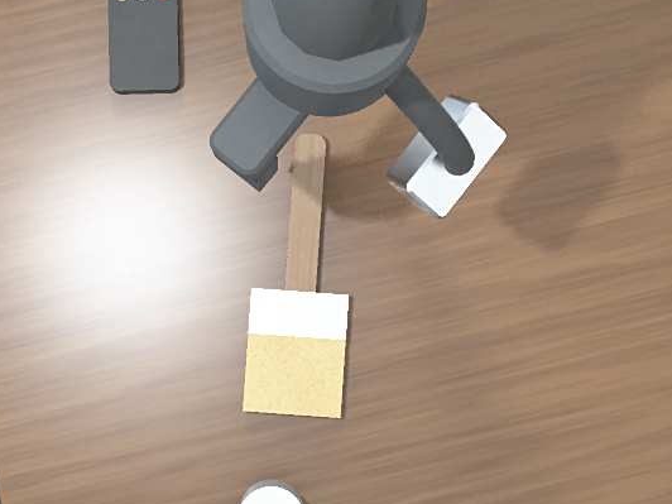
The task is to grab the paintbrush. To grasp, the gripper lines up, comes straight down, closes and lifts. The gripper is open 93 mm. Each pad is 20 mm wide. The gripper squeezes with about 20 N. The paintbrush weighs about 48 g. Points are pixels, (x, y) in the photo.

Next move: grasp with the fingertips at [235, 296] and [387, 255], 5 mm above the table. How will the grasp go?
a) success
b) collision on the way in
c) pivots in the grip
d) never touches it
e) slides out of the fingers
a
